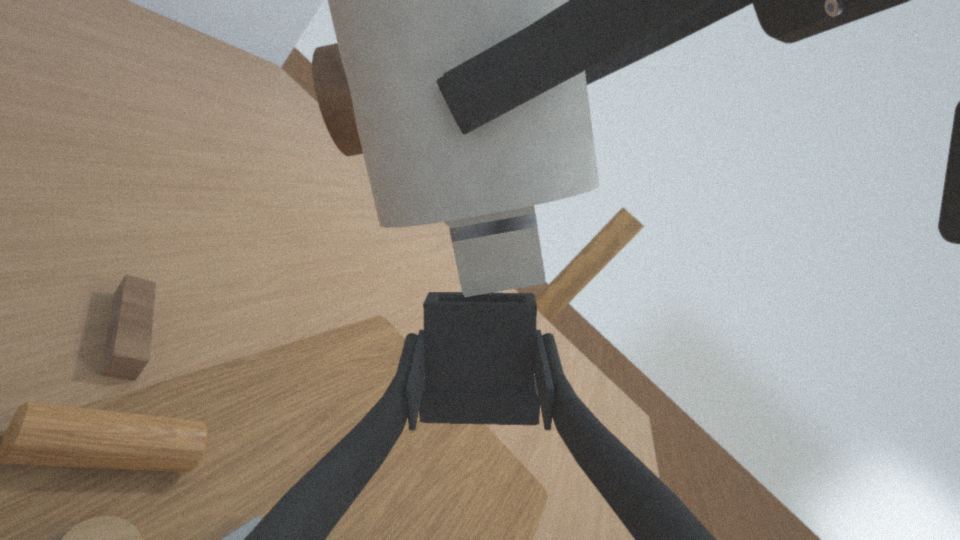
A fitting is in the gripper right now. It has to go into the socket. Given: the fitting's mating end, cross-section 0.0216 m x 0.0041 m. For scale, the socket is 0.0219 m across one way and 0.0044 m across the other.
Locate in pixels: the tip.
x=504, y=288

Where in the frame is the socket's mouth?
x=480, y=298

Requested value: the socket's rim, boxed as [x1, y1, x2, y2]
[436, 295, 524, 301]

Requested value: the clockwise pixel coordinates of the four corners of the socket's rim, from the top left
x=438, y=295, x=523, y=296, x=524, y=301, x=436, y=300

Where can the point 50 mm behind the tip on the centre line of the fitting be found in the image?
x=468, y=87

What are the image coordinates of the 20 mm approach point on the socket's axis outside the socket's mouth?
x=480, y=220

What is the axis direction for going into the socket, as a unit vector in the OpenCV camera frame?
[0.00, 0.97, 0.24]

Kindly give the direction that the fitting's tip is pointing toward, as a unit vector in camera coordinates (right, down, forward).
[0.18, 0.96, 0.22]

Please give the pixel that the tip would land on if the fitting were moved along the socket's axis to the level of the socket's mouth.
x=504, y=296

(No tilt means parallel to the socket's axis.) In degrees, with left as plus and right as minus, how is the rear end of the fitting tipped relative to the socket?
+11°

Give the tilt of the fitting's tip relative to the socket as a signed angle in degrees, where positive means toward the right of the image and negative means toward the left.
+11°

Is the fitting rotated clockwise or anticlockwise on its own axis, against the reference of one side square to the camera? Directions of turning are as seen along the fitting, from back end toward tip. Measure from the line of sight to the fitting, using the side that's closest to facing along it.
Clockwise

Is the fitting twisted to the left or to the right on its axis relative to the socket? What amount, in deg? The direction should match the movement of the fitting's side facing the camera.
Left, 1 degree

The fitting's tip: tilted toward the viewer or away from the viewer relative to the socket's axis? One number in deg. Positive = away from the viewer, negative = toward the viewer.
-1

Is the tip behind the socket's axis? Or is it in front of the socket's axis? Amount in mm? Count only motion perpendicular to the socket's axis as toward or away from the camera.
Behind, 2.1 mm

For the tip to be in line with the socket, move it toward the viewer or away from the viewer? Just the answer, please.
Toward
